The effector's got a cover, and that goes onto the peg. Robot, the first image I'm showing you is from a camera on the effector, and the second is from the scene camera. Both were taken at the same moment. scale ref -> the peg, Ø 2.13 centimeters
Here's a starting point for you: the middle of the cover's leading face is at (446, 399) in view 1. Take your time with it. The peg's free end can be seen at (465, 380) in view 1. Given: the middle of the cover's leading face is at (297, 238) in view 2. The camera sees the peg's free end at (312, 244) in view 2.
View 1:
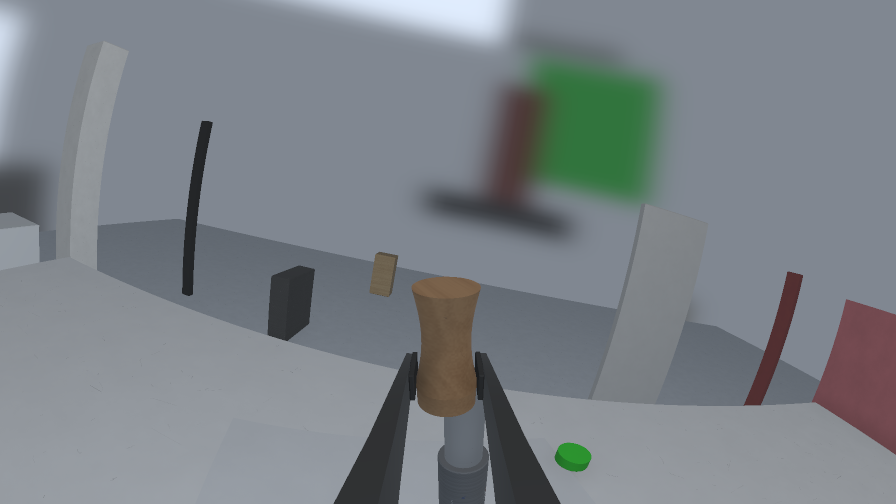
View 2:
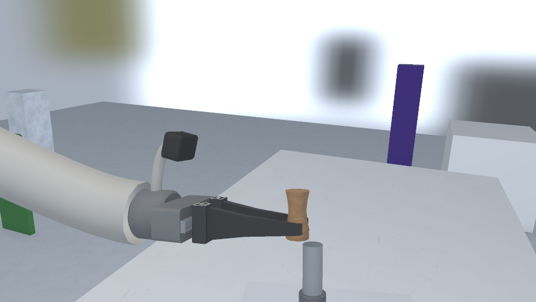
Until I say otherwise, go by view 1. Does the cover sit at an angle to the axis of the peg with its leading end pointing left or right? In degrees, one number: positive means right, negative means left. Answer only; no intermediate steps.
0

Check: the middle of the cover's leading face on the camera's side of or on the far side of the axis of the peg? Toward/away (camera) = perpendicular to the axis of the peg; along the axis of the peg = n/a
camera's side
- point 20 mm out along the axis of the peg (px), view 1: (466, 344)
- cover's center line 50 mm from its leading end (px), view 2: (297, 192)
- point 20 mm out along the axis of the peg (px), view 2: (312, 225)
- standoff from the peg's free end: 2.3 mm
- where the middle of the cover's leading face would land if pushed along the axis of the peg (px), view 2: (297, 240)
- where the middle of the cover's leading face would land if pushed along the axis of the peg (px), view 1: (446, 404)
